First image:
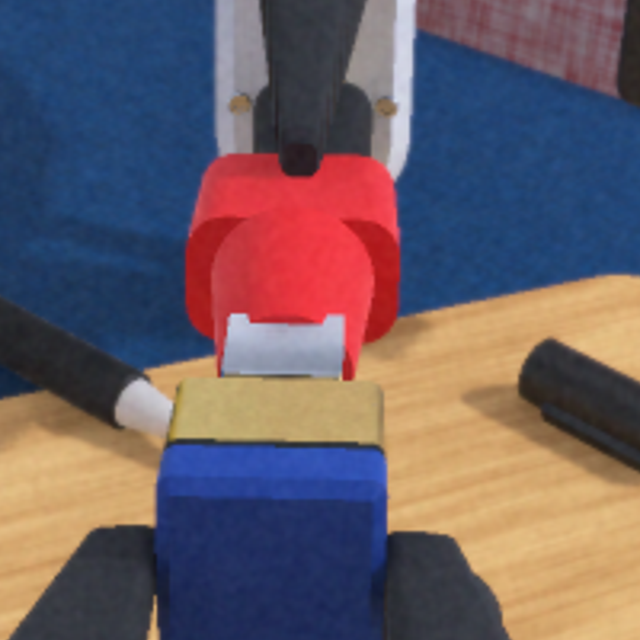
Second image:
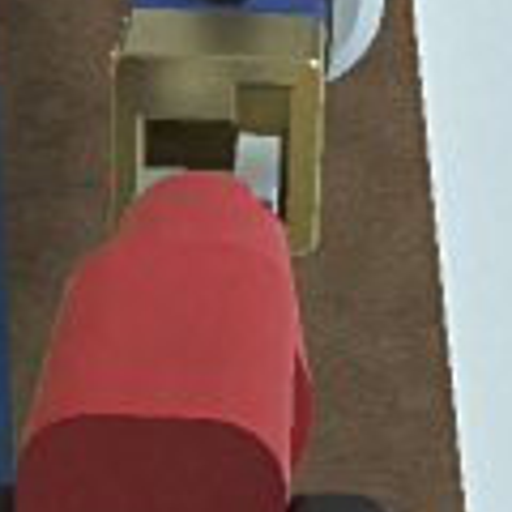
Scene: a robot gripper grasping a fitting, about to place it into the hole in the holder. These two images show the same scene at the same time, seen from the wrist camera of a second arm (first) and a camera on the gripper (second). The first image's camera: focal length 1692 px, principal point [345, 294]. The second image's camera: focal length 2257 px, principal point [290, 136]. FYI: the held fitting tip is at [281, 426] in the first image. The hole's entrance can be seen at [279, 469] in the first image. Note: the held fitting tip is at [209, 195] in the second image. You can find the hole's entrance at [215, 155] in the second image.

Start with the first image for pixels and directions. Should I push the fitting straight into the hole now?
Yes. It's lined up and straight, so guide it straight in.
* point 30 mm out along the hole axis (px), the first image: [288, 356]
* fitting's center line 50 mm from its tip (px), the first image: [293, 268]
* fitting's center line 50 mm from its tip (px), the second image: [173, 435]
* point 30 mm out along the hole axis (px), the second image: [197, 274]
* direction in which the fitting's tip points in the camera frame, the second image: [0.03, -0.37, 0.93]
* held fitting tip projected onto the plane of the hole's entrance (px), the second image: [215, 157]
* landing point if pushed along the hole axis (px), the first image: [278, 469]
